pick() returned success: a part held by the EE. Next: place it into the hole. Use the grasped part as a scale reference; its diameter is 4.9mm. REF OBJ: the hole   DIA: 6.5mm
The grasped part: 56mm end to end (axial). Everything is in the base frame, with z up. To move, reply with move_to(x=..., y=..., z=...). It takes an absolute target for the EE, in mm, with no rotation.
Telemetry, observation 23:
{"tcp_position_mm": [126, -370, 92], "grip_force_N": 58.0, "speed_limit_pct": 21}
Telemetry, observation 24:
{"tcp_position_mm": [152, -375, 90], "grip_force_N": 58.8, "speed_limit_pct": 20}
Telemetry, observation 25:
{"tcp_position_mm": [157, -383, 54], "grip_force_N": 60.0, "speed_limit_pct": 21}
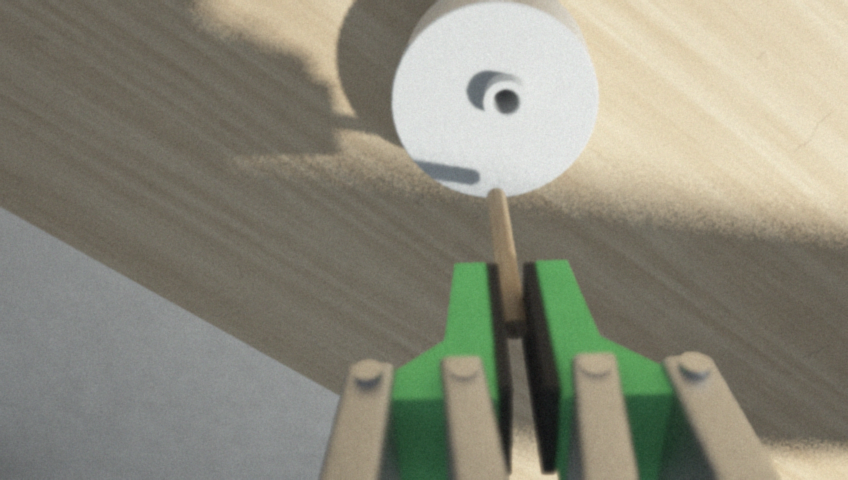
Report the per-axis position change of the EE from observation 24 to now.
[5, -8, -36]
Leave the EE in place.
move_to(x=157, y=-383, z=54)
